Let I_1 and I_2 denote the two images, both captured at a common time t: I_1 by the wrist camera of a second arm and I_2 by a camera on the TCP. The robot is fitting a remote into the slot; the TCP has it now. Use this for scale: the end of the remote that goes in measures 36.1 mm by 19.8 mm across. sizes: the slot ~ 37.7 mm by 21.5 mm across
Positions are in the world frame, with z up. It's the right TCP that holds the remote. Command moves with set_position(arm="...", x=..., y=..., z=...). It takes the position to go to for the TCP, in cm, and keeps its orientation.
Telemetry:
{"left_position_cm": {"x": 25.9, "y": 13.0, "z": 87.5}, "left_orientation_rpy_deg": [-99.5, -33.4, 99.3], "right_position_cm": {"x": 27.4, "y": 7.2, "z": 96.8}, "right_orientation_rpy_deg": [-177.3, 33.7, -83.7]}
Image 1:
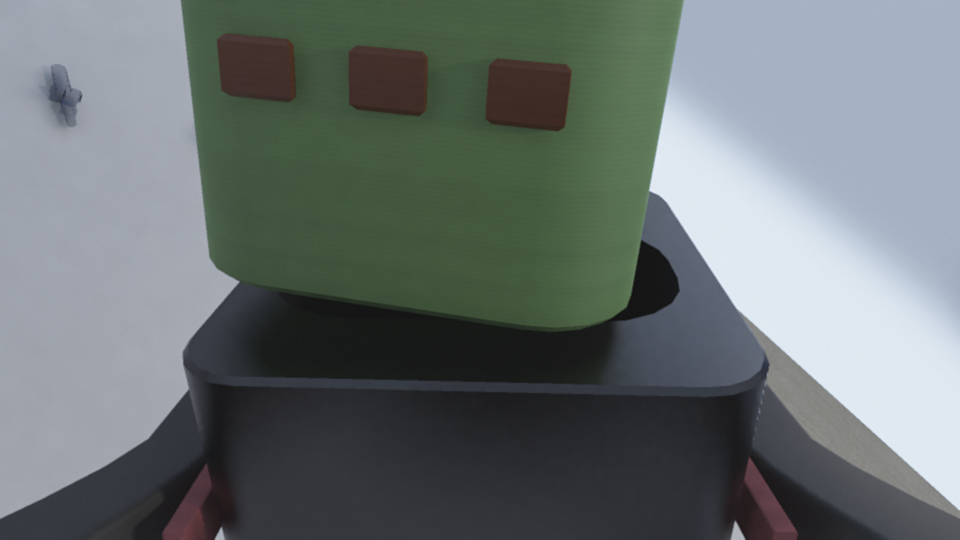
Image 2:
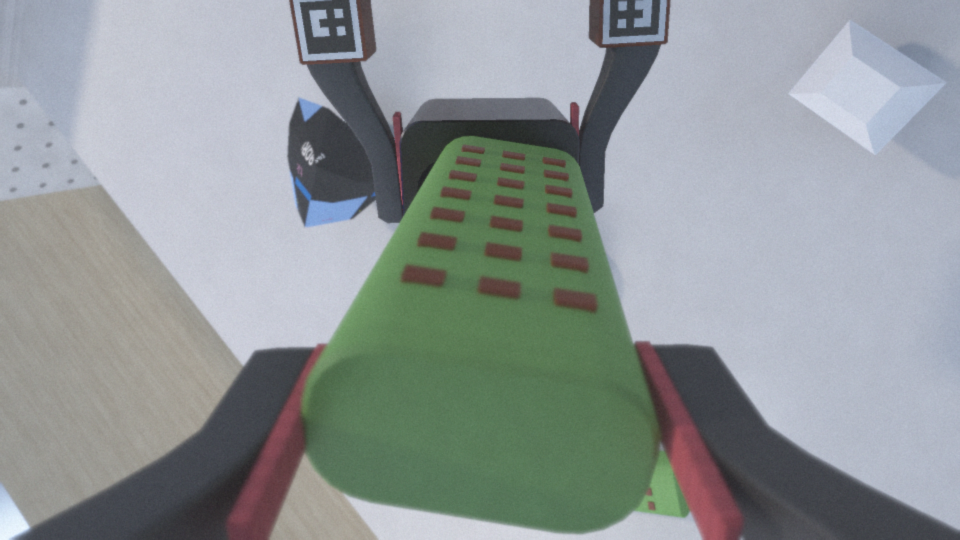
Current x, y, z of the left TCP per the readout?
{"x": 25.9, "y": 13.0, "z": 87.5}
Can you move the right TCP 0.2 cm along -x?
set_position(arm="right", x=27.2, y=7.2, z=96.8)
